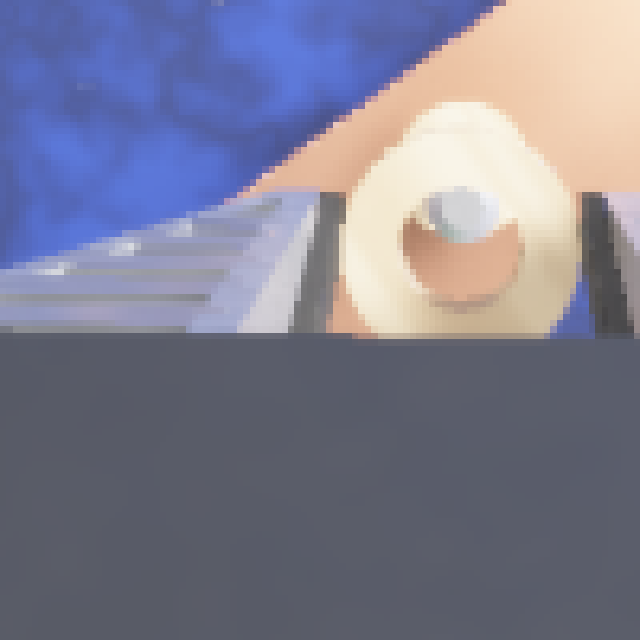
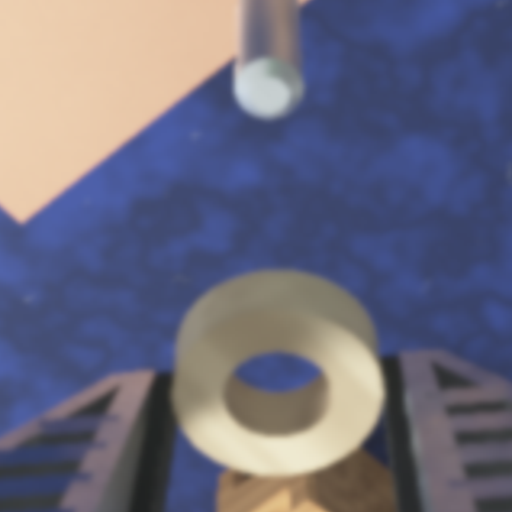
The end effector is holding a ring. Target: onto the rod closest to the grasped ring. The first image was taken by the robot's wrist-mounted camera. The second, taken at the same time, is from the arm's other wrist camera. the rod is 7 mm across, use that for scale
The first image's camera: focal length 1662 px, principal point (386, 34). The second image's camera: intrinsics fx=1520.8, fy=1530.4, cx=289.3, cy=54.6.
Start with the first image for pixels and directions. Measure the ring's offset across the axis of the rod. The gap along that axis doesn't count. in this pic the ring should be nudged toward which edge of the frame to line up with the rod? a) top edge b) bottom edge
b

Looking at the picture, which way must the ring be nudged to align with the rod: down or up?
Down

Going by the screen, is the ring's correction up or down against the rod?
The correction is down on the screen.
